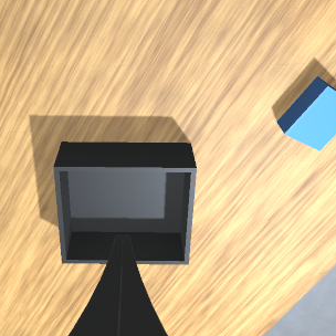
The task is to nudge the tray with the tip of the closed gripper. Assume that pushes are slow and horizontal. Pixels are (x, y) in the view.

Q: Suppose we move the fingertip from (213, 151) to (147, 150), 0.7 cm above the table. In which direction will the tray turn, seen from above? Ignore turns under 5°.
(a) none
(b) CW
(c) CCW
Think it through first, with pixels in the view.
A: In the view, it goes mostly left.
The center of mass is at (125, 200). Projected to the push's height, it's at (126, 194).
The push's line passes above the center of mass.
Pushing left, above the center of mass, turns it counterclockwise.
Answer: c
